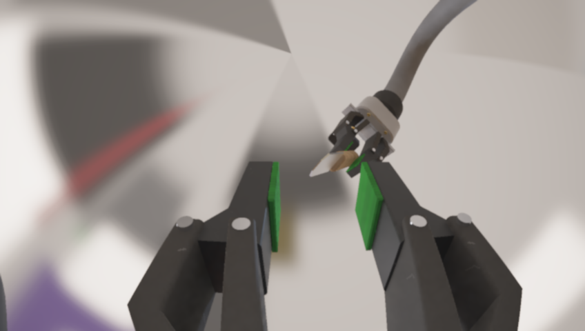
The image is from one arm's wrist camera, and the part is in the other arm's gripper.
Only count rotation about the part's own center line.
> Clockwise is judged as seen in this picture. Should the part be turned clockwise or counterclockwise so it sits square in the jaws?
clockwise

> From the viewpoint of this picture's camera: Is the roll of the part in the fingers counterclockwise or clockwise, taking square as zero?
counterclockwise
